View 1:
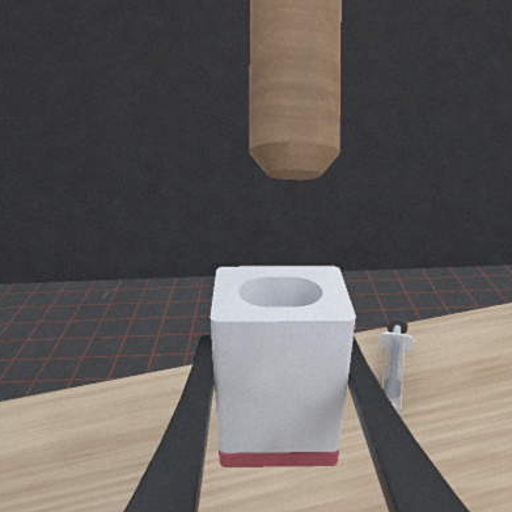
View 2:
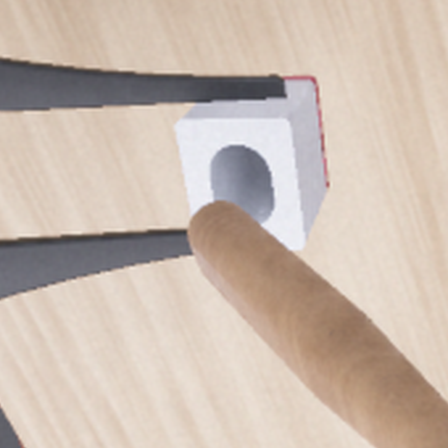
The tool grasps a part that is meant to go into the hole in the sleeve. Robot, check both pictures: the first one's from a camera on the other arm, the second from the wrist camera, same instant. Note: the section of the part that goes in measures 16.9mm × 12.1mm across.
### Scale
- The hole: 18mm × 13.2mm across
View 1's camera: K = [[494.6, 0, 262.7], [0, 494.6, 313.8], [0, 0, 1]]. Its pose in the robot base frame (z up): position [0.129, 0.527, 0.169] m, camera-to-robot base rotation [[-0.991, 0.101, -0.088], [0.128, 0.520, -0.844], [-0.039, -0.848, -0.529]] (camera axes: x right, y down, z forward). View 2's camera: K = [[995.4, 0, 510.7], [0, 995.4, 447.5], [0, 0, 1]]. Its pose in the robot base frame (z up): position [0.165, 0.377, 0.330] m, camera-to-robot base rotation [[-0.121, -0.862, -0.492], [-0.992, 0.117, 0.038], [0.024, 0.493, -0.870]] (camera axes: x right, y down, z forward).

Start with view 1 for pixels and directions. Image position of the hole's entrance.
[280, 291]
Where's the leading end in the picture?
[294, 174]
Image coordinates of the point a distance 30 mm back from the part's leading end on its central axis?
[295, 11]
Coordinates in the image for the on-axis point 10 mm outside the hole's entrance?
[281, 248]
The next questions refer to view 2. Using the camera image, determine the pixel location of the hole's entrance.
[242, 187]
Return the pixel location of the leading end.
[217, 237]
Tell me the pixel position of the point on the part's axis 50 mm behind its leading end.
[317, 333]
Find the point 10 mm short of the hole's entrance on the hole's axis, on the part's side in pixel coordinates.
[232, 202]
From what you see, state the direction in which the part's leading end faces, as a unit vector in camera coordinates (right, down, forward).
[-0.53, -0.45, 0.72]
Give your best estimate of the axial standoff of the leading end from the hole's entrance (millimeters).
25 mm
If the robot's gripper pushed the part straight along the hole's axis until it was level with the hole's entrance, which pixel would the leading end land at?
[243, 196]
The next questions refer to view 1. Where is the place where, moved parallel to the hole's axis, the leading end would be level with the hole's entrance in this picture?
[290, 291]
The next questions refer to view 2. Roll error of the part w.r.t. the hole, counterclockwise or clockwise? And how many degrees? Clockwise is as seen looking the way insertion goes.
Counterclockwise, 9°
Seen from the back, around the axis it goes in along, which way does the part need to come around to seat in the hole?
Clockwise
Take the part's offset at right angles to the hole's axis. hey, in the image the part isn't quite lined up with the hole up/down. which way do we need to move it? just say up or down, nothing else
up
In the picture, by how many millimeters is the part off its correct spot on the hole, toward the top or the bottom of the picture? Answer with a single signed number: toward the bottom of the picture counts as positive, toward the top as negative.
+2 mm
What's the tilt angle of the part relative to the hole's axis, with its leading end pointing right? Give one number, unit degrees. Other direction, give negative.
-30
